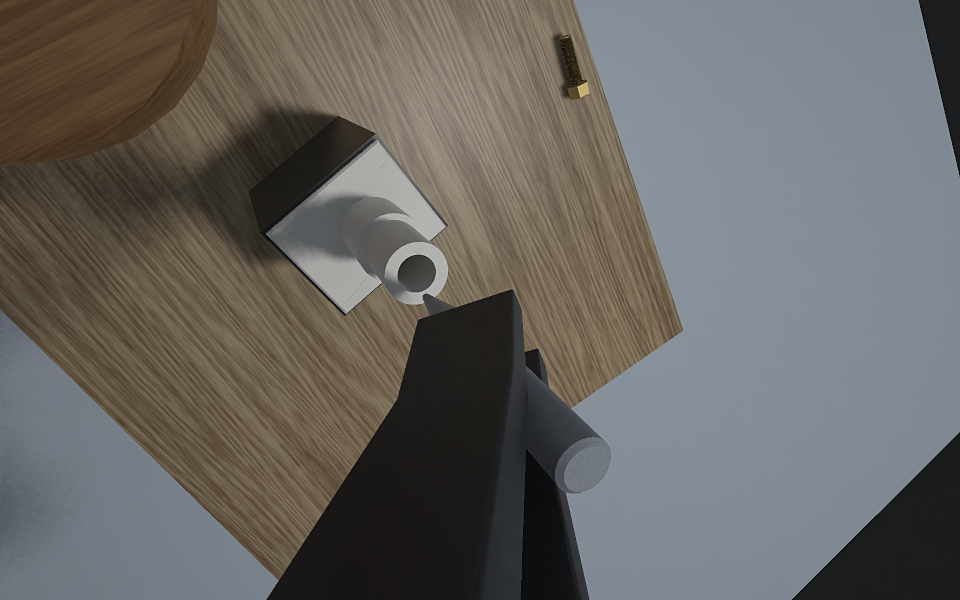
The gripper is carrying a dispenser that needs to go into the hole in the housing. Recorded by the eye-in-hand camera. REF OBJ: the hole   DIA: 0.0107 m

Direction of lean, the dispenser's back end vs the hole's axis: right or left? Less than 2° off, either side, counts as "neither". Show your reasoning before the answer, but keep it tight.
Tip at (426, 296)
50 mm back along its center line: (508, 385)
If it were straight, that would be at (505, 385)
The difference has a component of 3.5 px right
At about 4.91 px/mm, that's 3.5 / 4.91 = 0.7 mm
Its back end leans asin(0.7 / 50) = 1° that way, so its tip points left
Answer: neither
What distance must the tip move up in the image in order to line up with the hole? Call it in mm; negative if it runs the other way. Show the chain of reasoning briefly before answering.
Tip at (426, 296), hole at (416, 273)
Gap along the axis ≈ 7.5 mm
Pushed straight in, it lands at (417, 287)
Its miss has a component of 13.8 px down in the image
Scale that way ≈ 3.51 px/mm
Offset = 13.8 / 3.51 = 3.9 mm
Answer: 3.9
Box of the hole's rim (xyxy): [397, 254, 435, 292]
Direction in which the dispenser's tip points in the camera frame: [-0.39, -0.34, 0.86]
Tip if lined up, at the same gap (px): (425, 282)
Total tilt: 1°
